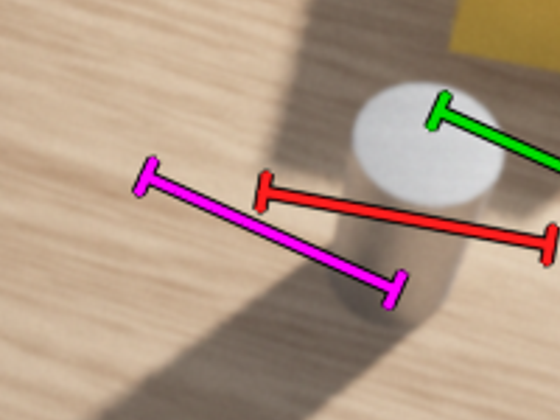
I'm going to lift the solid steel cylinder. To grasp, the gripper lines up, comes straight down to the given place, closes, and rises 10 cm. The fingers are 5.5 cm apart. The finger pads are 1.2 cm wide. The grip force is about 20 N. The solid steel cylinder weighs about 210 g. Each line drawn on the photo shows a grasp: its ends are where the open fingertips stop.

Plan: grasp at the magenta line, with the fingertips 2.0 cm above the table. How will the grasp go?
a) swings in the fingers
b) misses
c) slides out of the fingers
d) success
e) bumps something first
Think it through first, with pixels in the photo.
Open fingertips: (146, 176) and (395, 289)
Way in: a finger hits the solid steel cylinder at (430, 192).
Answer: e
